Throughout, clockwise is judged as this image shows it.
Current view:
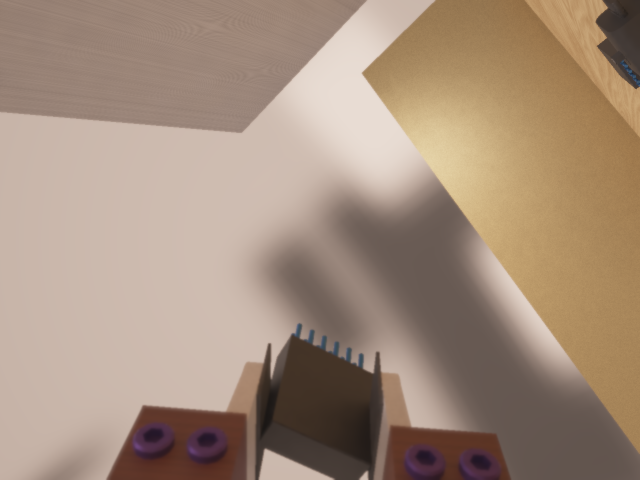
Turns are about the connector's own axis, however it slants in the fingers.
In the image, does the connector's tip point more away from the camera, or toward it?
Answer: away
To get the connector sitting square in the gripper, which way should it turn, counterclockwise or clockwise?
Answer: counterclockwise
